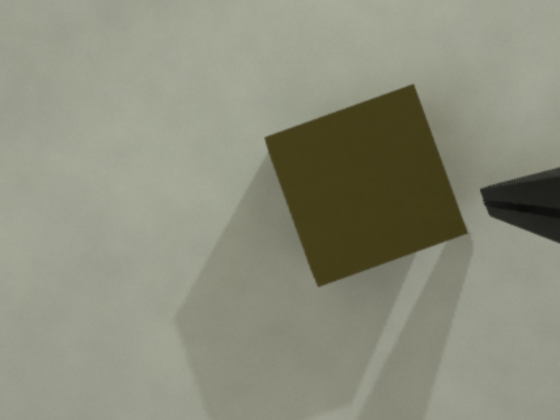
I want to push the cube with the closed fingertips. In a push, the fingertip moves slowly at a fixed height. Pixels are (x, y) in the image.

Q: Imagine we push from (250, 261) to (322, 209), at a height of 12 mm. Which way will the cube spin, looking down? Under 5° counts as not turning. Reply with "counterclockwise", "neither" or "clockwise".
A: neither
